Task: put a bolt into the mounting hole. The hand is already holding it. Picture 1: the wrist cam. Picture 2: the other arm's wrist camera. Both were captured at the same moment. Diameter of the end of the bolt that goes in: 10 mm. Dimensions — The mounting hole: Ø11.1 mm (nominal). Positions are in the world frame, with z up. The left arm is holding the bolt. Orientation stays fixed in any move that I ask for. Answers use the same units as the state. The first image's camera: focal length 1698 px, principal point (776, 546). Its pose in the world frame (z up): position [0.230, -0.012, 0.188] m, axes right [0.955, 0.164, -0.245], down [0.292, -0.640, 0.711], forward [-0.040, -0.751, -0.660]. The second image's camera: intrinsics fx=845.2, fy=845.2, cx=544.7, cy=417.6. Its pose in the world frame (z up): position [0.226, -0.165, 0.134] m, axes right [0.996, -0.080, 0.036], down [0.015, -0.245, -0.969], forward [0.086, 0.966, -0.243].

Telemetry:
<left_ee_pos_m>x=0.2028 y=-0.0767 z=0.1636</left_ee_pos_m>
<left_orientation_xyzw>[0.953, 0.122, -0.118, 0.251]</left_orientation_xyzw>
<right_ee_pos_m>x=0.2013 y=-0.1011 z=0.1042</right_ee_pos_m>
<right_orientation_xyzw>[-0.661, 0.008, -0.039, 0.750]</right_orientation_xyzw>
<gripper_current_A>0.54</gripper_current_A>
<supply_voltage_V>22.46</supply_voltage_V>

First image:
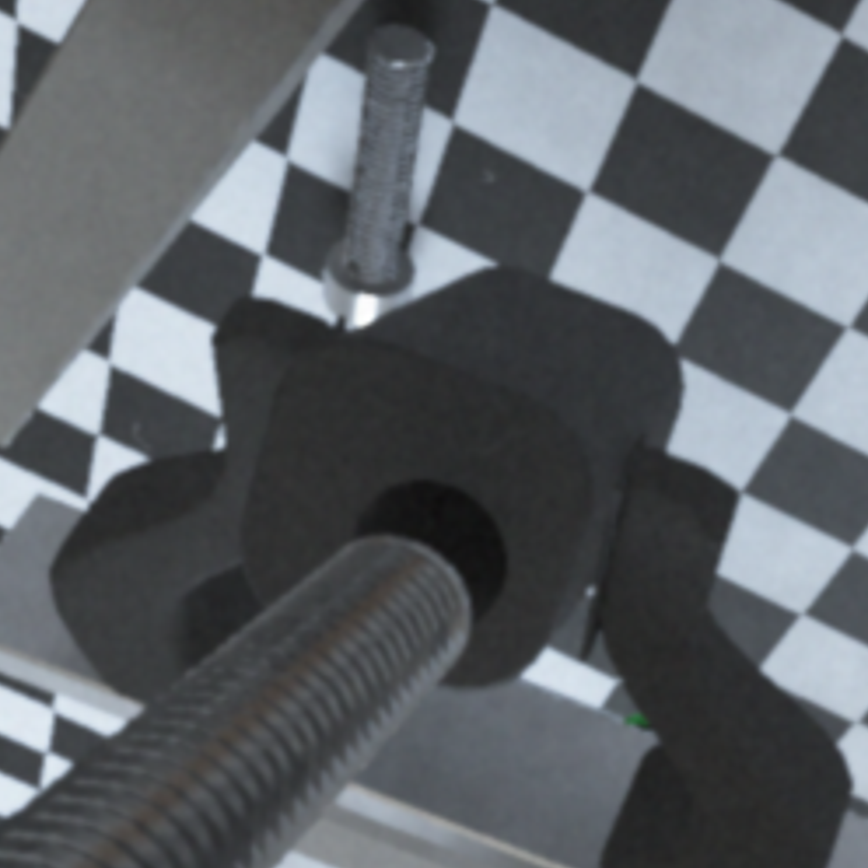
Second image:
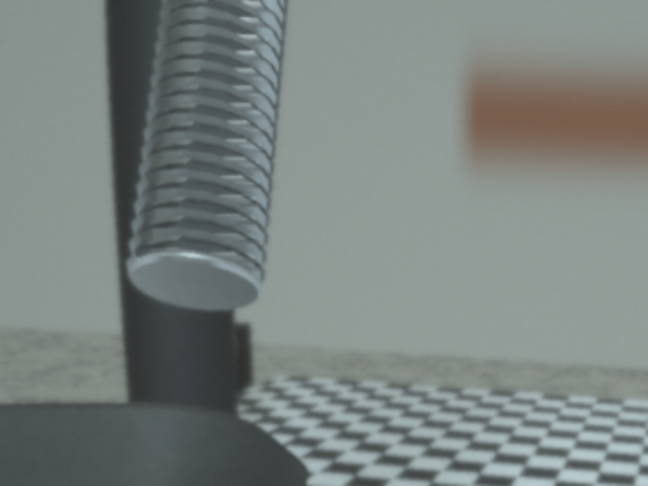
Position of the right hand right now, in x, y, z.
x=0.2013 y=-0.1011 z=0.1042

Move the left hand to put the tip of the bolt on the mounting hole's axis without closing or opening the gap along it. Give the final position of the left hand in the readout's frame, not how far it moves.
x=0.2010 y=-0.0777 z=0.1642
